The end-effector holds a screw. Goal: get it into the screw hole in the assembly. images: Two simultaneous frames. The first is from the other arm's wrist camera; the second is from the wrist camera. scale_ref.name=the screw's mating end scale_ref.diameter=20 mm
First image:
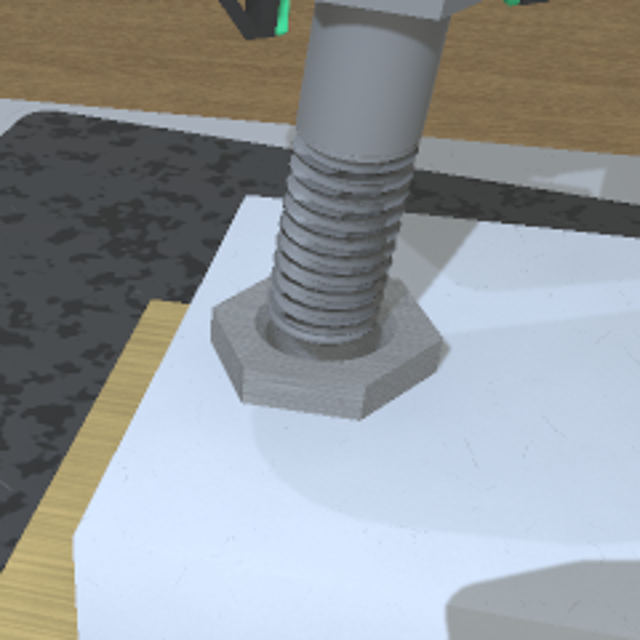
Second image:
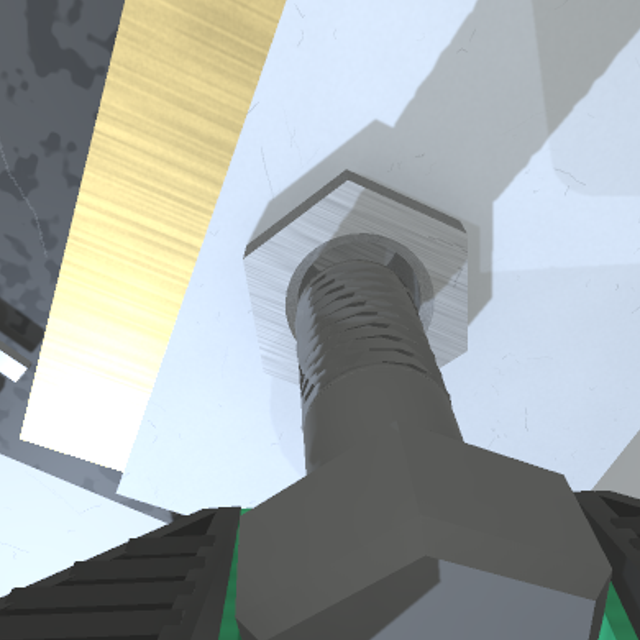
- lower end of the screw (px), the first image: (321, 314)
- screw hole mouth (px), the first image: (325, 322)
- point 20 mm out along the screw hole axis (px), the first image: (339, 209)
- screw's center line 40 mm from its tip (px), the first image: (369, 72)
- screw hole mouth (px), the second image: (359, 306)
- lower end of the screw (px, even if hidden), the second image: (354, 313)
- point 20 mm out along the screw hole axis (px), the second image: (366, 363)
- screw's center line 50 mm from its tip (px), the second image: (399, 529)
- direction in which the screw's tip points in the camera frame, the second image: [-0.07, -0.60, 0.80]
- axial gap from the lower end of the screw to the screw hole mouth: 0.19 cm
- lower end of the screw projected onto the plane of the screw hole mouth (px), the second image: (354, 308)
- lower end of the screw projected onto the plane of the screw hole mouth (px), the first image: (320, 323)
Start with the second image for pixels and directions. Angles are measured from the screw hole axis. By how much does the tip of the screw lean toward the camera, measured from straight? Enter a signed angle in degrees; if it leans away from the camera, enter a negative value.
4°
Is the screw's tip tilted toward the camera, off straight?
Yes.
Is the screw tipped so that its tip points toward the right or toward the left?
Its tip points toward the left.
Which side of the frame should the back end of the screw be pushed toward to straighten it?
Left
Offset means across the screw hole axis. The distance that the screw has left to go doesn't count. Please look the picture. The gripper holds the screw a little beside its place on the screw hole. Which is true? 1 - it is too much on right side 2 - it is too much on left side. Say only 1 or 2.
2
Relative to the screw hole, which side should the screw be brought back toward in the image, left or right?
Right
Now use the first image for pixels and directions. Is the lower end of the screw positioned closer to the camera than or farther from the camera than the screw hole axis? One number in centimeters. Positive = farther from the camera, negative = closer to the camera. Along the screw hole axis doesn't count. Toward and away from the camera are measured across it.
-0.06
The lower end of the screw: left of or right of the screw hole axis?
left
